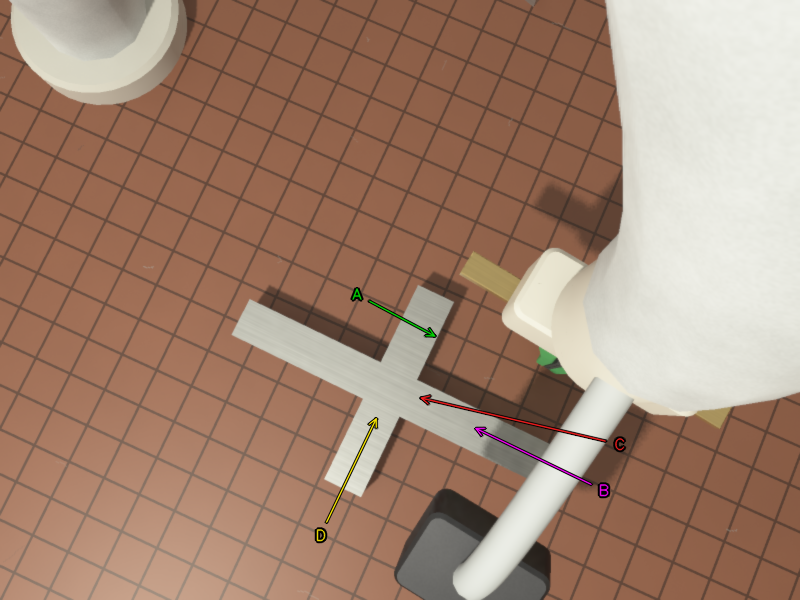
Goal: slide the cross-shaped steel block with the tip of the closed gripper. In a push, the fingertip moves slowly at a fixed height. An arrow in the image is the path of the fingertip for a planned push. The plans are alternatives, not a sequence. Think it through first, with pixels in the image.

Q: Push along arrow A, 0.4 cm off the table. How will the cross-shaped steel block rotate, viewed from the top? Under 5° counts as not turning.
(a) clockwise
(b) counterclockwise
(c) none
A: Center of mass: [390, 389]
Path: [369, 301] to [434, 335]
Looking along the push, its line passes 3.6 cm left of the center of mass.
Pushing on the left turns it clockwise.
Answer: a

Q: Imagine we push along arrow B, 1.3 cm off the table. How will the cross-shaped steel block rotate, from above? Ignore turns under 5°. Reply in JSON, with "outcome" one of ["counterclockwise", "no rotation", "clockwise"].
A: Center of mass: [390, 389]
Path: [591, 484] to [476, 428]
Looking along the push, its line passes 0.1 cm right of the center of mass.
That leaves almost no lever to turn it.
Answer: {"outcome": "no rotation"}
